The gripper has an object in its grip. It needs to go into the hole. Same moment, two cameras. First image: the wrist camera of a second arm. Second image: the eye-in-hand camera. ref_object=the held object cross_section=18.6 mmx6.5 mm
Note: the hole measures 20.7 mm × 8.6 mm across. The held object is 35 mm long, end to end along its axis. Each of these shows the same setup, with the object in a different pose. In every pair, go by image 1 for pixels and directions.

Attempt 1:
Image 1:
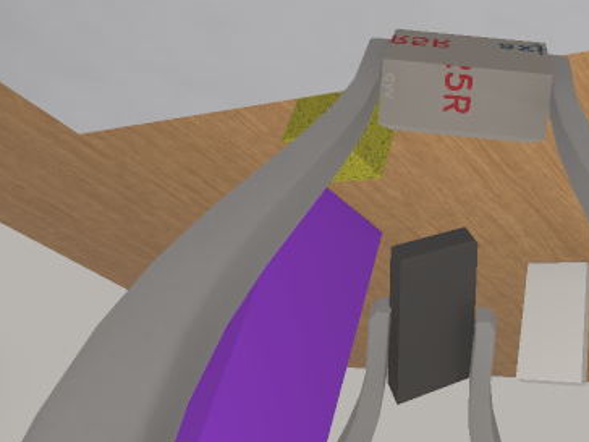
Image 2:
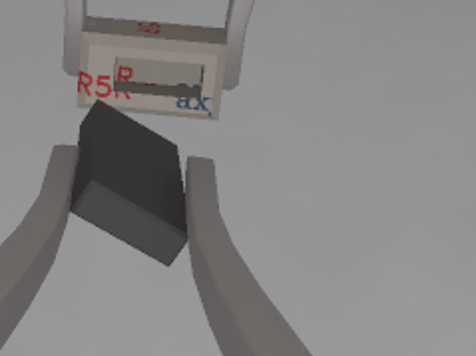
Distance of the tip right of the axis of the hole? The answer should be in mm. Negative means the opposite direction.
-5.4
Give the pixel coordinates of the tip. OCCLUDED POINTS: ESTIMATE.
[434, 242]

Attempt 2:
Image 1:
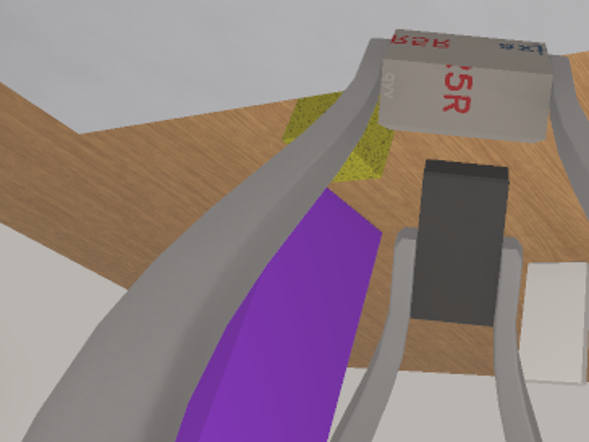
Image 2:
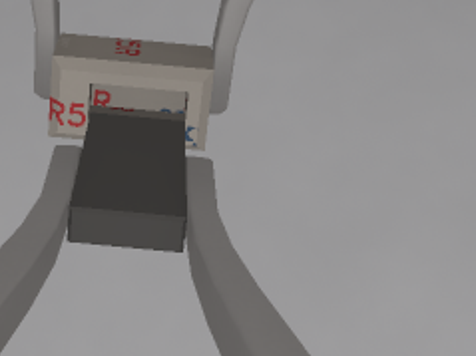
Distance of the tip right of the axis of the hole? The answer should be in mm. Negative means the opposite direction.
0.2
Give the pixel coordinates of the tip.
[467, 169]

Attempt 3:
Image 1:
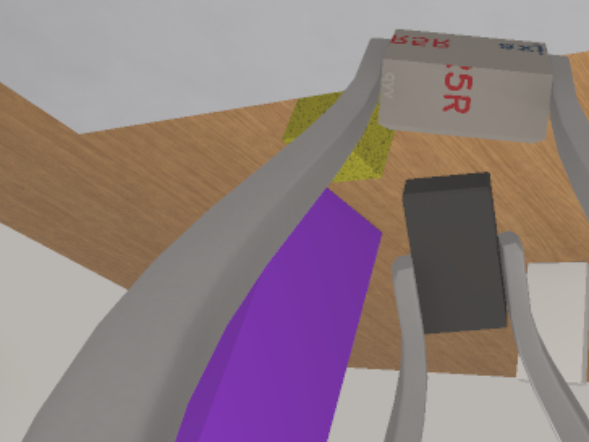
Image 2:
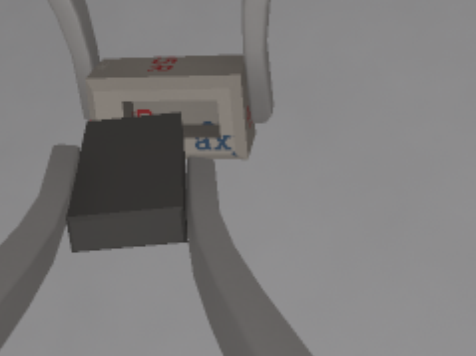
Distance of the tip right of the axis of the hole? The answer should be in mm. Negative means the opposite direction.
-4.0
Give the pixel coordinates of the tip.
[446, 182]
